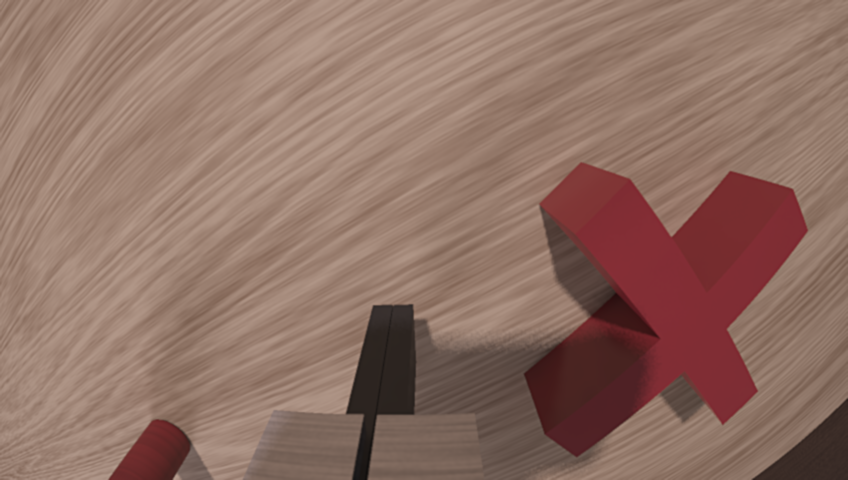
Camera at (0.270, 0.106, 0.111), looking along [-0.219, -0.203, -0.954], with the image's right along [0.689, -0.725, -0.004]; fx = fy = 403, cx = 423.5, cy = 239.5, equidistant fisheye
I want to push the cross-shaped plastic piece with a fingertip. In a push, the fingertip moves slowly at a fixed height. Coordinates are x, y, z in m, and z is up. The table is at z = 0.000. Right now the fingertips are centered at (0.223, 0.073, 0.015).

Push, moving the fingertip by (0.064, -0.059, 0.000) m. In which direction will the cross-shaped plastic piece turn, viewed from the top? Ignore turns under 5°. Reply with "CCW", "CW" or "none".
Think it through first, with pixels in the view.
The push goes from (395, 333) to (679, 305).
In the view, it goes mostly right.
The center of mass is at (669, 310).
The push's line passes through the center of mass.
Pushing right, through the center of mass, slides it with almost no turn.
Answer: none
